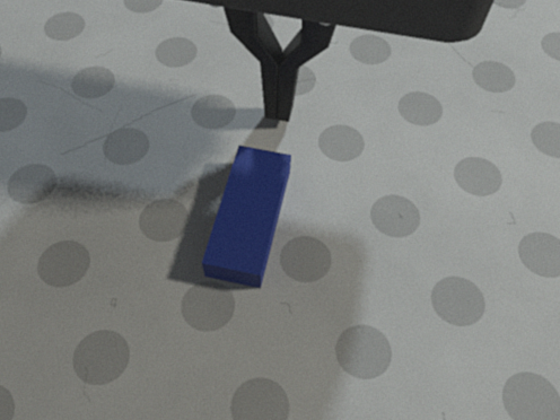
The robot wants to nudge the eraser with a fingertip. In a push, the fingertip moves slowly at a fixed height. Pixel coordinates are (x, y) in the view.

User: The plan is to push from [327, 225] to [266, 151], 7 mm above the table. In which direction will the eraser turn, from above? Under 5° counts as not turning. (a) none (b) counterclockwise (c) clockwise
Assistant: b
